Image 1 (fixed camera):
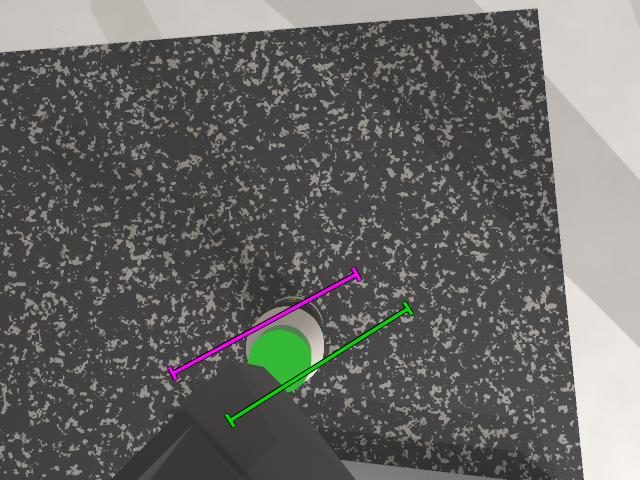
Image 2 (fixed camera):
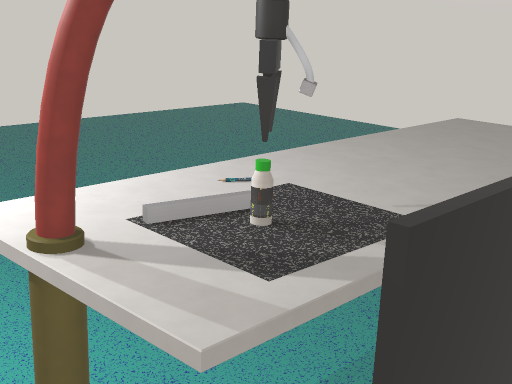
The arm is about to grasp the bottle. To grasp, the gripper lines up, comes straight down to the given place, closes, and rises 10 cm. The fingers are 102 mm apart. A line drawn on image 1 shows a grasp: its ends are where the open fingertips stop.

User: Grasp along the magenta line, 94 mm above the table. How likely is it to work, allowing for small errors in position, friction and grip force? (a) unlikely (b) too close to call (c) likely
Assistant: a

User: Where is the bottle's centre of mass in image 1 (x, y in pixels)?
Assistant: (288, 338)
